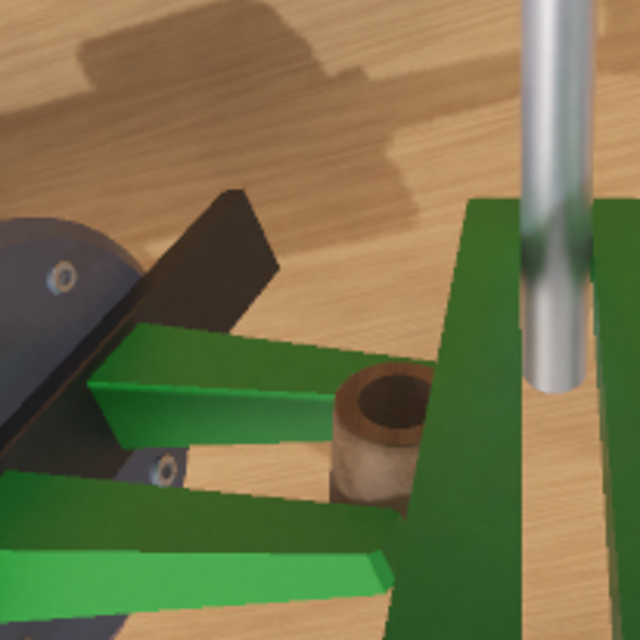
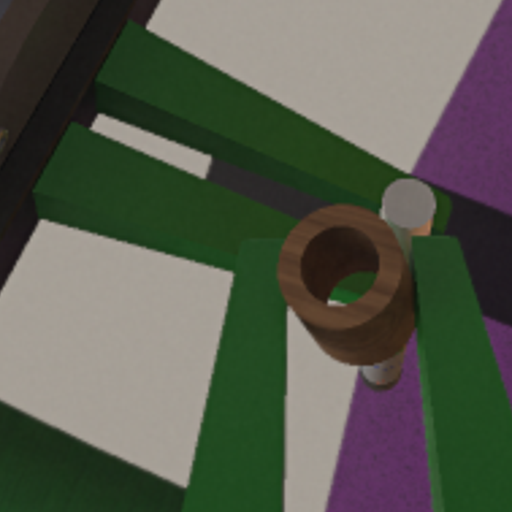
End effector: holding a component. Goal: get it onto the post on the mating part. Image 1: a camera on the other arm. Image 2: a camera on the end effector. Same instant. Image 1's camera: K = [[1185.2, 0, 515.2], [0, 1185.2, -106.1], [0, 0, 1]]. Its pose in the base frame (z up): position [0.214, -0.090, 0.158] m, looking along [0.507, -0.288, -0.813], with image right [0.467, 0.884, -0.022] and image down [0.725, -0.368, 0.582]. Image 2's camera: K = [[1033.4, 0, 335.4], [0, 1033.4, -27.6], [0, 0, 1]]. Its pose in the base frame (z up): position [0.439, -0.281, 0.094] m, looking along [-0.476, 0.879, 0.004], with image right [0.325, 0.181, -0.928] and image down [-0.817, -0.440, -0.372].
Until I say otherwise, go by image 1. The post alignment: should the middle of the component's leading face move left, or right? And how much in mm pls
19.6 mm right
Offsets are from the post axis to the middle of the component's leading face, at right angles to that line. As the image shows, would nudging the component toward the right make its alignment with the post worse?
No
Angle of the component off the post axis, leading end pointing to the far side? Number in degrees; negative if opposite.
+10
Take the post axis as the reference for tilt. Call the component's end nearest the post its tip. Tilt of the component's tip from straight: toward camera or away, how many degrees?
Away, 10°
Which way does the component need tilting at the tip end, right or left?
Left
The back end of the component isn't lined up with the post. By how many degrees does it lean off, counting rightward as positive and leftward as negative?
-5°
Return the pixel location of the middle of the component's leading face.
(399, 400)
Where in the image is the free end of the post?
(554, 366)
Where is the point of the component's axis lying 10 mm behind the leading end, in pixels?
(394, 468)
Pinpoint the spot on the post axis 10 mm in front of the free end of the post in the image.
(553, 425)
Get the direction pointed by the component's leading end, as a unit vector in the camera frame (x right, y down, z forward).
[0.08, -0.97, -0.23]
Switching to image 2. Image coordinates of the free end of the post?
(409, 202)
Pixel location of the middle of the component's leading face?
(363, 307)
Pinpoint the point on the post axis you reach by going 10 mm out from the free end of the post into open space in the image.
(413, 175)
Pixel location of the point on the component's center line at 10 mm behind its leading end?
(351, 285)
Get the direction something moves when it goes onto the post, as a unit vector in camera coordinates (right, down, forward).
[-0.01, 0.59, 0.81]
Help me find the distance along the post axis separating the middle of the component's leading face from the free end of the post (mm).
4.3
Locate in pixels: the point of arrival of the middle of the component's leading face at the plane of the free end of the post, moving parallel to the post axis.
(362, 317)
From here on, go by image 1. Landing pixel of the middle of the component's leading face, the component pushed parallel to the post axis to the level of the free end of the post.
(398, 375)
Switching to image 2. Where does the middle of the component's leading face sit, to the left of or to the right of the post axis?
left
